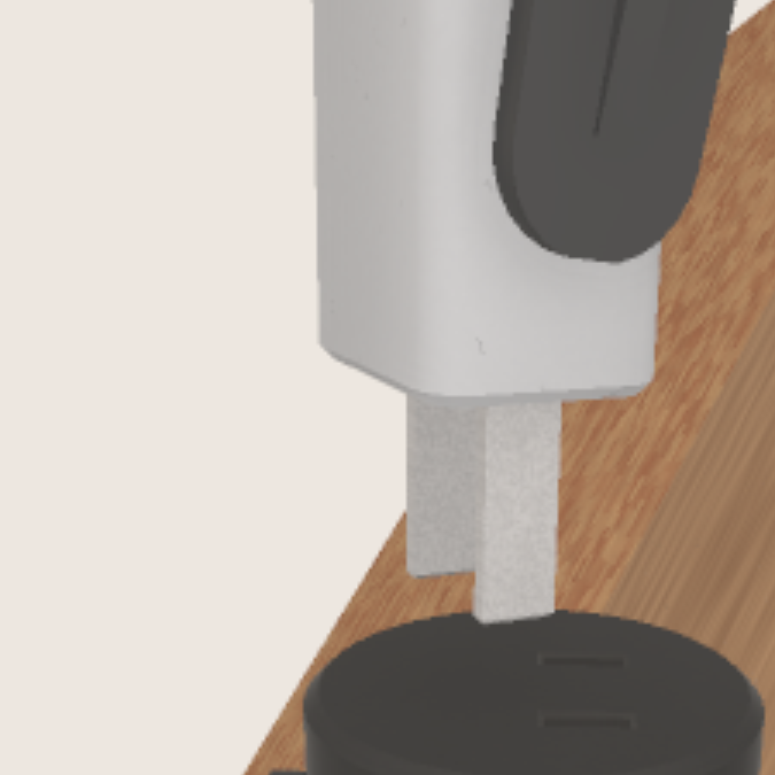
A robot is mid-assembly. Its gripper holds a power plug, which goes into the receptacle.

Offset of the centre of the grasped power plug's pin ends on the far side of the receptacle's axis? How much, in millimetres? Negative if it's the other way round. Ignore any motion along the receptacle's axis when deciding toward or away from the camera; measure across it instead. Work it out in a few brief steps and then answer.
Tip at (478, 595), receptacle at (585, 688)
Gap along the axis ≈ 7.2 mm
Pushed straight in, it lands at (477, 677)
Its miss has a component of 8.2 px to the far side
Scale that way ≈ 4.7 px/mm
Offset = 8.2 / 4.7 = 1.7 mm
=> 1.7
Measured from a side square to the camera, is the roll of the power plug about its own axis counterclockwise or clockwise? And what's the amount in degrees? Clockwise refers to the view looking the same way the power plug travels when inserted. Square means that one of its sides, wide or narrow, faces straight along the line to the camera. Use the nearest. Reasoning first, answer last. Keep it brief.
Across its tip, its midline runs from (443, 600) to (512, 591)
Square to the camera, that would run from (439, 594) to (516, 596)
So it's rolled about 27° counterclockwise
=> Counterclockwise, 27°
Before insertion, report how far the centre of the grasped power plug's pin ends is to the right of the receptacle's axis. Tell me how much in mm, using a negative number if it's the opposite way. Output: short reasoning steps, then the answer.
Tip at (478, 595), receptacle at (585, 688)
Gap along the axis ≈ 7.2 mm
Pushed straight in, it lands at (477, 677)
Its miss has a component of 107.2 px left
Scale that way ≈ 12.06 px/mm
Offset = 107.2 / 12.06 = 8.9 mm
=> -8.9
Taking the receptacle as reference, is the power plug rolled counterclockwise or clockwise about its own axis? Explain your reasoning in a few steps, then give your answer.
Across its tip, its midline runs from (443, 600) to (512, 591)
Matched to the receptacle, that would run from (439, 594) to (516, 597)
So it's rolled about 28° counterclockwise
=> Counterclockwise
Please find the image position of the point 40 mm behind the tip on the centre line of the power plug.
(487, 65)
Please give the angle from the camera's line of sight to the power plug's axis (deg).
72°
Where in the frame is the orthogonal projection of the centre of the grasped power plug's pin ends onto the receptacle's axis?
(587, 605)
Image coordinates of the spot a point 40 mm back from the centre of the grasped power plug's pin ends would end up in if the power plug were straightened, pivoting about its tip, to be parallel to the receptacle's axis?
(479, 66)
